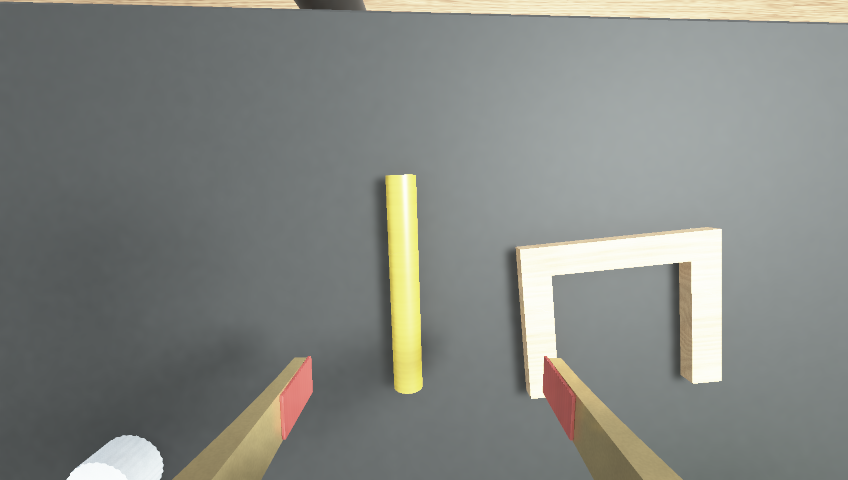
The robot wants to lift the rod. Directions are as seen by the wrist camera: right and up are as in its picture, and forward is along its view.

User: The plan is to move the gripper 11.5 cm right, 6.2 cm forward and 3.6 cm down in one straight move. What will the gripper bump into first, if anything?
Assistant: Nothing

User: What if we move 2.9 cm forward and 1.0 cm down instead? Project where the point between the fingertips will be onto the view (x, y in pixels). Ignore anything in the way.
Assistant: [426, 373]

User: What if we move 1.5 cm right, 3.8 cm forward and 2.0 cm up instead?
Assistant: [455, 309]

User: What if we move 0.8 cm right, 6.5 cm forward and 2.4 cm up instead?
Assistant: [439, 295]

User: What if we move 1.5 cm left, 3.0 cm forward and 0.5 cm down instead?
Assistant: [397, 363]

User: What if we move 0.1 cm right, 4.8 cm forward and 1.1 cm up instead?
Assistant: [428, 322]

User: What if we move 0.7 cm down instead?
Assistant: [427, 389]

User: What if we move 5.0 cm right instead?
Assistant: [545, 373]
